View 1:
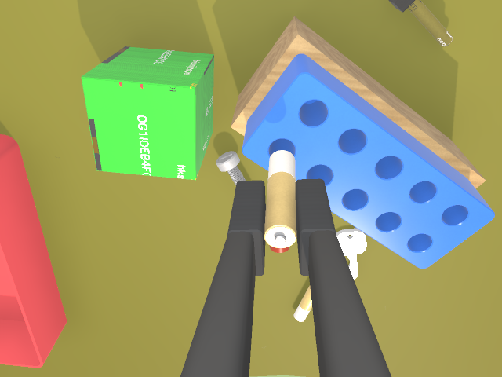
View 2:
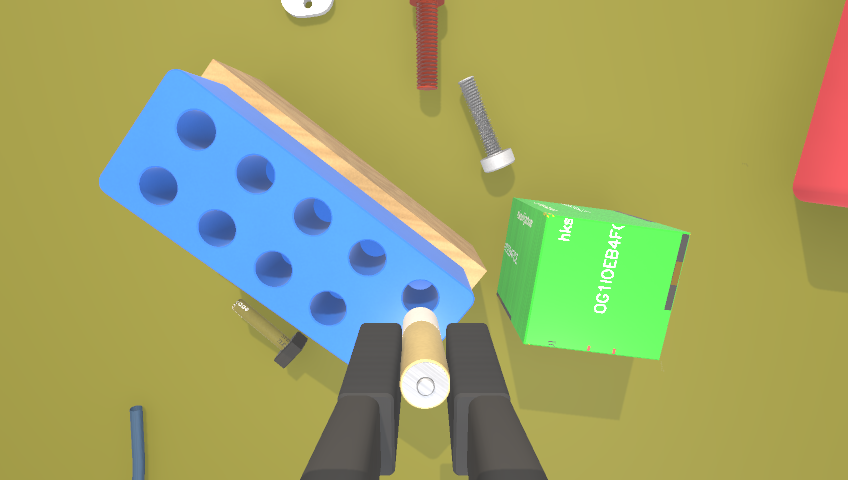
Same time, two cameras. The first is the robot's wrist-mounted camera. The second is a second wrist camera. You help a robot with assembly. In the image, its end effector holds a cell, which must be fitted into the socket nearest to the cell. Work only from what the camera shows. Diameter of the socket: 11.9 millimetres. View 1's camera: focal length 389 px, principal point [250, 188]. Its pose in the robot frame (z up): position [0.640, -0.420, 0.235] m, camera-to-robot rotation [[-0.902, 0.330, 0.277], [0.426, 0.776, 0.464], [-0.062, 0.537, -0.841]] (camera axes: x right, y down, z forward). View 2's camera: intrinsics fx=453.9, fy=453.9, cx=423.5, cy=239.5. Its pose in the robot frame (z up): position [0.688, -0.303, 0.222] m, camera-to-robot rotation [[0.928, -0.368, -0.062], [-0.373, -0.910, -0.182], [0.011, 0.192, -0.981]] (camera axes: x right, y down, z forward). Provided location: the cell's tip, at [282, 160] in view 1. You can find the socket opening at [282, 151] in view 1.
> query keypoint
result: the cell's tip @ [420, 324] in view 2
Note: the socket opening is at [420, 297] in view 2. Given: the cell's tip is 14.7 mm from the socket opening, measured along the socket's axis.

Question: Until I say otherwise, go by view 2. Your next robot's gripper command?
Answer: Tilt the cell's tail end 6 degrees away from the camera, pivoting on its tip. Shift the cell 3.3 mm towards the camera. Then guide it straight in.
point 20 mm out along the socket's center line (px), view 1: [282, 174]
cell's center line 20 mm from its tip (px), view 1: [281, 190]
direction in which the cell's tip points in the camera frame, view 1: [0.08, -0.62, 0.78]
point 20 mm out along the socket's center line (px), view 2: [420, 320]
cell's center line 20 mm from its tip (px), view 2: [422, 346]
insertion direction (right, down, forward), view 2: [-0.01, -0.19, 0.98]
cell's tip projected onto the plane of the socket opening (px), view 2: [420, 307]
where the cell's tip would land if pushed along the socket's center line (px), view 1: [282, 144]
